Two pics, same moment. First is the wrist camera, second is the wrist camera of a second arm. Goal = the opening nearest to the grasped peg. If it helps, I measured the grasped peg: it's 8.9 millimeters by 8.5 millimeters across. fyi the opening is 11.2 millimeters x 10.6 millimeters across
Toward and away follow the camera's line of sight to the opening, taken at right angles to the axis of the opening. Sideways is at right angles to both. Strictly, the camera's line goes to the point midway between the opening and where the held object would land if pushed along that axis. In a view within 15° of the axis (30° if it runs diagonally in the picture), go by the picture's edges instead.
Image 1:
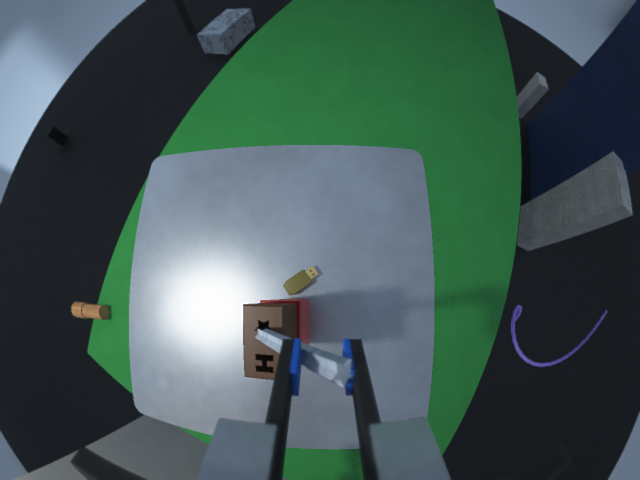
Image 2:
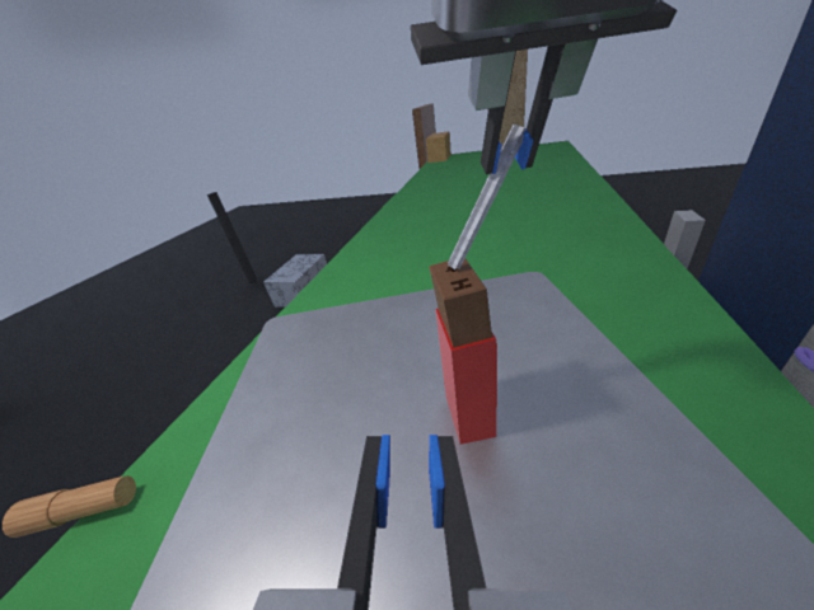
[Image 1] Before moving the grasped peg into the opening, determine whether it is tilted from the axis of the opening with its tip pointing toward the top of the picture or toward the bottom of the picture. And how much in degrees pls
Up, 13°
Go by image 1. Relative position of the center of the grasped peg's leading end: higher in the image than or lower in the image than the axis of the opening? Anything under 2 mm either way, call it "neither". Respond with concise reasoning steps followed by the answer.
Tip at (261, 334), opening at (263, 327)
Gap along the axis ≈ 3.7 mm
Pushed straight in, it lands at (263, 333)
Its miss has a component of 5.7 px toward the bottom of the picture
Scale that way ≈ 1.65 px/mm
Offset = 5.7 / 1.65 = 3.5 mm
Answer: Lower
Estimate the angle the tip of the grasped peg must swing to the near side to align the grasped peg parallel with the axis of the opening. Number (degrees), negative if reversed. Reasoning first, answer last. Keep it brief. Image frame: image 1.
Tip at (261, 334)
50 mm back along its center line: (294, 351)
If it were straight, that would be at (223, 350)
The difference has a component of 57.6 px to the near side
At about 2.22 px/mm, that's 57.6 / 2.22 = 25.9 mm
Its back end leans asin(25.9 / 50) = 31° that way, so its tip points to the far side
Answer: +31
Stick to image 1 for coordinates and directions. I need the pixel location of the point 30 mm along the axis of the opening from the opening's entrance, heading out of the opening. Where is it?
(244, 334)
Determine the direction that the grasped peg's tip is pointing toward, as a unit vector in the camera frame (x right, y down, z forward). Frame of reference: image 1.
[-0.47, 0.20, 0.86]
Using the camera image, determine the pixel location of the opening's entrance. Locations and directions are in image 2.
(452, 268)
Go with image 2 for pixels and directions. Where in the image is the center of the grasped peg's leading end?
(453, 266)
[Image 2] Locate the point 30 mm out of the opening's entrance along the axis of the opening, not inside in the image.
(445, 227)
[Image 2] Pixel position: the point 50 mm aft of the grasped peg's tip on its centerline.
(488, 192)
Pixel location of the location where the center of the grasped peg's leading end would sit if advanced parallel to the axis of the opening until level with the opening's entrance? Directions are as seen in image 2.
(453, 270)
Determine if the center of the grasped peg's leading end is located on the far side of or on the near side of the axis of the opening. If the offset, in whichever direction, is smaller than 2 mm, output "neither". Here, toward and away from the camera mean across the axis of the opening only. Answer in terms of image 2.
Near side
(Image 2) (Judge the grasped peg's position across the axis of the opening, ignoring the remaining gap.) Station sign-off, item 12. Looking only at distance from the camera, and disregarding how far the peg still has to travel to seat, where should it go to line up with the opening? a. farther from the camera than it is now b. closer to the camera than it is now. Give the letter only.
a
